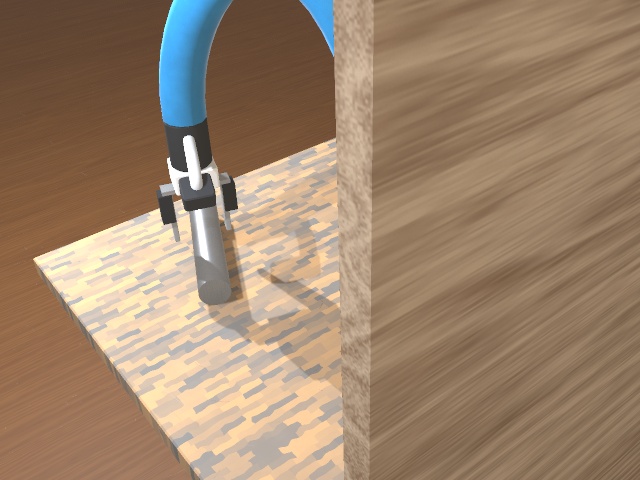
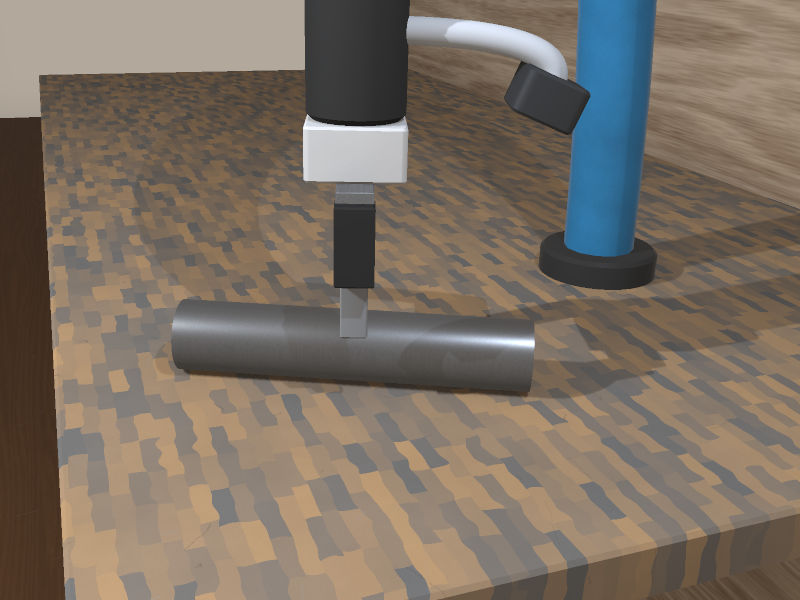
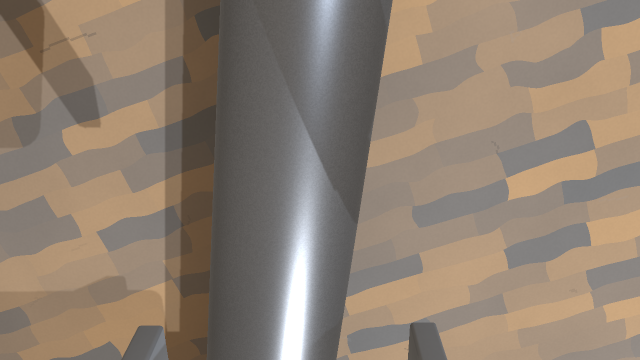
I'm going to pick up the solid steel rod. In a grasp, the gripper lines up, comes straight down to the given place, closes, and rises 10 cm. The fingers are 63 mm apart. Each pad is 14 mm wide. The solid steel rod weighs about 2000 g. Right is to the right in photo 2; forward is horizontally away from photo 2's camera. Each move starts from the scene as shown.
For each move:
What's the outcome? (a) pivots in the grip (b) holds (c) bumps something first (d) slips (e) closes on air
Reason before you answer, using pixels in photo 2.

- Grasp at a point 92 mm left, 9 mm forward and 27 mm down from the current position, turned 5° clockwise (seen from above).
Open fingertips: [179, 368] and [209, 324]
Their height above the table: 15 mm
Way in: clear.
The fingers overlap it by 25 mm from their tips.
Width at the pads: 40 mm
Once gripped, the pads press on it head-on.
Weight: about 2000 g
Center of mass: [354, 344], 92 mm horizontally from the middle of where it's gripped
That's more twist than the pads can resist.
Answer: a

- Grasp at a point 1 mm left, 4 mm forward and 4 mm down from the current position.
Open fingertips: [353, 295] and [352, 338]
Their height above the table: 39 mm
Way in: clear.
The fingers overlap it by 2 mm from their tips.
They meet a corner or a slope.
That's too steep for friction to hold.
Answer: d
